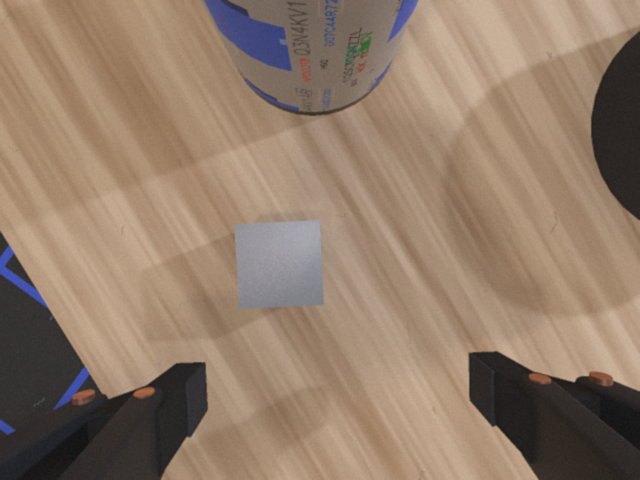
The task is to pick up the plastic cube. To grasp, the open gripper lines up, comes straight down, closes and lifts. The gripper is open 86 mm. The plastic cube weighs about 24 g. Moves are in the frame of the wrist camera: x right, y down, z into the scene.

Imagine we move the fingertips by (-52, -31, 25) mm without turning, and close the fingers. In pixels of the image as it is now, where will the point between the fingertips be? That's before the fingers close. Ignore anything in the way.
(206, 278)

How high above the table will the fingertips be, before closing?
12 mm

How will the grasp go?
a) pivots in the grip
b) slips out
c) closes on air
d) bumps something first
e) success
d
